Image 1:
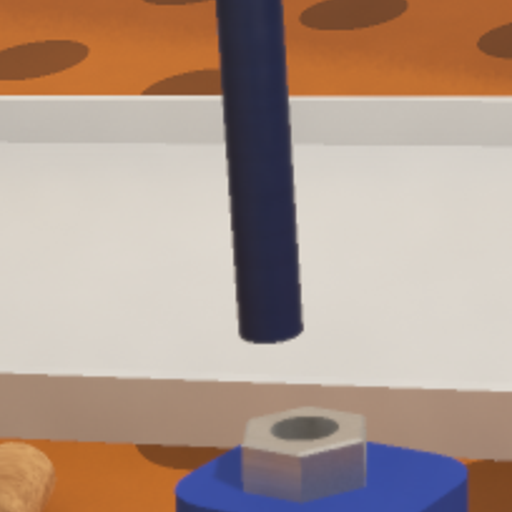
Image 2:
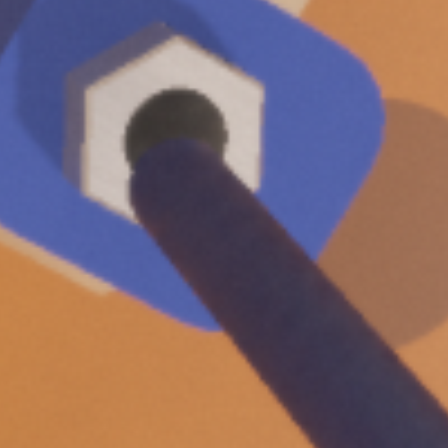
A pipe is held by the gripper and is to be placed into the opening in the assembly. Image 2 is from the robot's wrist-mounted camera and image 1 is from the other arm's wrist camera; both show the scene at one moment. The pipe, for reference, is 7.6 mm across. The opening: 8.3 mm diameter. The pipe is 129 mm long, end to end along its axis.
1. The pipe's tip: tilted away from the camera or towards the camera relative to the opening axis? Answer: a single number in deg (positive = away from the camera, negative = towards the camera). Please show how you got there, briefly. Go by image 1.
If it were straight, the pipe would be seen about 72° from end-on
It's seen about 68° from end-on
Its rear end leans 72 - 68 = 4° towards the camera, so its tip points away from the camera
Final answer: +4
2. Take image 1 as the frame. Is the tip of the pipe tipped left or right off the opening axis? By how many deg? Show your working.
Tip at (271, 331)
30 mm back along its center line: (255, 89)
If it were straight, that would be at (262, 84)
The difference has a component of 7.7 px left
At about 8.7 px/mm, that's 7.7 / 8.7 = 0.9 mm
Its rear end leans asin(0.9 / 30) = 2° that way, so its tip points right
Final answer: 2 deg right
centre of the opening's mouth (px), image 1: (304, 428)
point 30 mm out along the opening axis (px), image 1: (296, 185)
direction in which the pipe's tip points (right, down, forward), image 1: [0.03, 0.97, 0.23]
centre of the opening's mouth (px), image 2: (175, 140)
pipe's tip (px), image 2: (178, 186)
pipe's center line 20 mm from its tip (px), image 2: (255, 279)
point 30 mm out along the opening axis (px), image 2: (301, 237)
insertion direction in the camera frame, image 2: [-0.41, -0.24, 0.88]
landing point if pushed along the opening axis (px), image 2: (131, 148)
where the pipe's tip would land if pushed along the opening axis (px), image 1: (274, 431)
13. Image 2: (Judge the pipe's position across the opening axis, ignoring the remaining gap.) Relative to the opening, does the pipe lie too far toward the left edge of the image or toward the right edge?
It lies too far toward the left edge.
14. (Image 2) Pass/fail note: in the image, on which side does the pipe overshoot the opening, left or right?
Left
